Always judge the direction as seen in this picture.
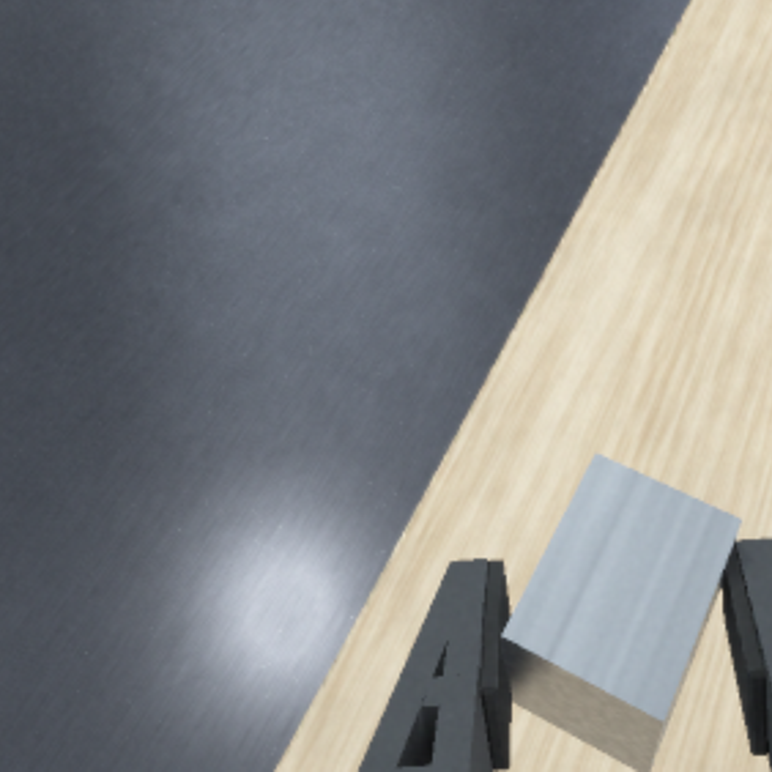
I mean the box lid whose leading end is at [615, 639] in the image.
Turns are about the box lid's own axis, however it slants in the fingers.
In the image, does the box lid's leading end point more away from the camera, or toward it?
Away
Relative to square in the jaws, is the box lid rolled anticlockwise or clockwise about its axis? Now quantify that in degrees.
Clockwise, 29°
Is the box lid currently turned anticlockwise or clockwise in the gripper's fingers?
Clockwise
